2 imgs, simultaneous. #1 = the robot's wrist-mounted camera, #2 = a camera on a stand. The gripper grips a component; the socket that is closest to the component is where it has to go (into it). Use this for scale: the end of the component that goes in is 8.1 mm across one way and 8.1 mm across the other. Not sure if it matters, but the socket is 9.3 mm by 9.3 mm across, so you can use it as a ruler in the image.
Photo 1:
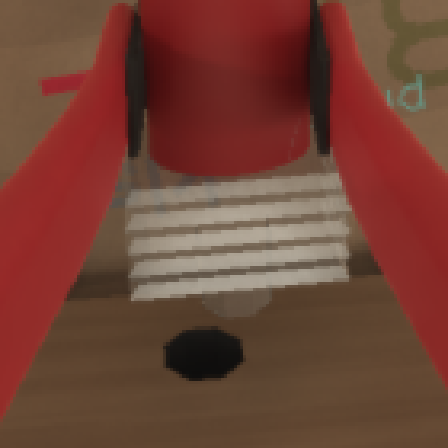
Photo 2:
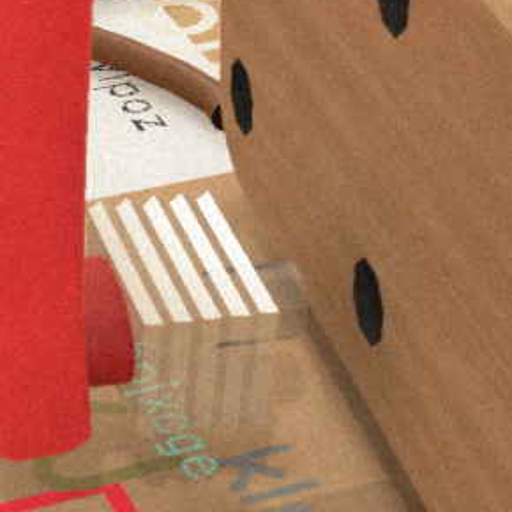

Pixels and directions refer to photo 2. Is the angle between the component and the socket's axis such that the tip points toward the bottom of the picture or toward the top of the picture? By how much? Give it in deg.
down, 2°
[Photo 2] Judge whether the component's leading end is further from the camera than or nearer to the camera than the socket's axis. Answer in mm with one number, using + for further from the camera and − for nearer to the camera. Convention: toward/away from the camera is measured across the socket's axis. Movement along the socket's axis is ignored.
4.0
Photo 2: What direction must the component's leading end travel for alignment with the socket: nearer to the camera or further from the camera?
nearer
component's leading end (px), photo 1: (235,294)
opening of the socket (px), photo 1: (203,353)
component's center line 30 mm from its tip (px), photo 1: (227,73)
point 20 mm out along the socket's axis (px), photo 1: (199,207)
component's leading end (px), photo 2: (294,300)
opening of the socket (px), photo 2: (367,302)
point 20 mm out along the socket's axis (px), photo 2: (190,329)
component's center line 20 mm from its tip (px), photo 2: (117,318)
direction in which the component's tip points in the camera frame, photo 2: [0.94, -0.11, 0.32]
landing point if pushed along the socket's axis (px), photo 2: (354,291)
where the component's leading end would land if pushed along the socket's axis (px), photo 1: (236,343)
